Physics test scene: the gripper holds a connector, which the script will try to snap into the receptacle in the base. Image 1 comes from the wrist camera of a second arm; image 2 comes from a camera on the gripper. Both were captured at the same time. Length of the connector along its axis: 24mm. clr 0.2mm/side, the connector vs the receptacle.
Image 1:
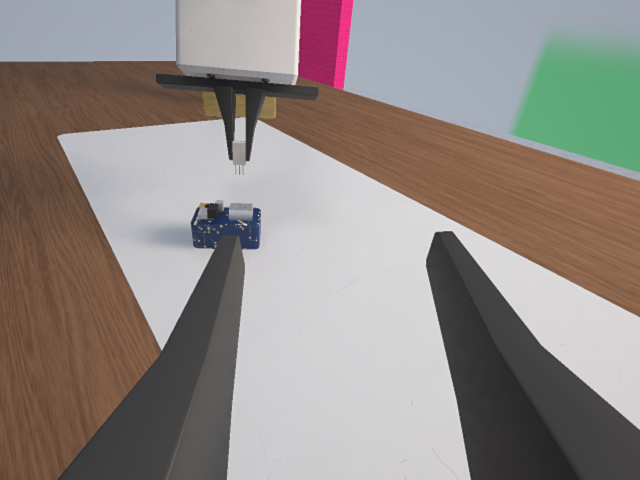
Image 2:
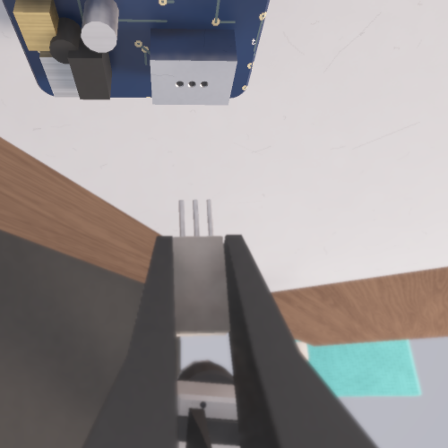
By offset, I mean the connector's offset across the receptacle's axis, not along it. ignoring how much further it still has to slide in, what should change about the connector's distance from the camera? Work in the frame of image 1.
make it farther
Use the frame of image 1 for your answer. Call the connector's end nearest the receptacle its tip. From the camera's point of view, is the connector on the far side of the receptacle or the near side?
The near side
